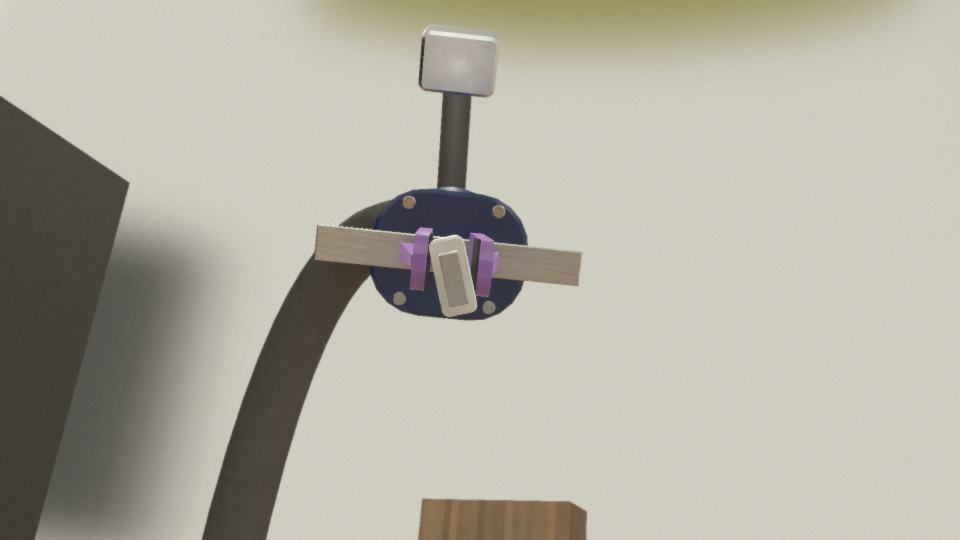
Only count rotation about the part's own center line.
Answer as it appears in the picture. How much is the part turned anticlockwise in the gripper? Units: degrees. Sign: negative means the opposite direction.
18
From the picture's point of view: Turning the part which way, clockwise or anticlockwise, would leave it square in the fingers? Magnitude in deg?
clockwise, 18°
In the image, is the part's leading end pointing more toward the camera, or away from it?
toward
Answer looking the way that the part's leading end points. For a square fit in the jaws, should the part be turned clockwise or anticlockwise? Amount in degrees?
anticlockwise, 18°
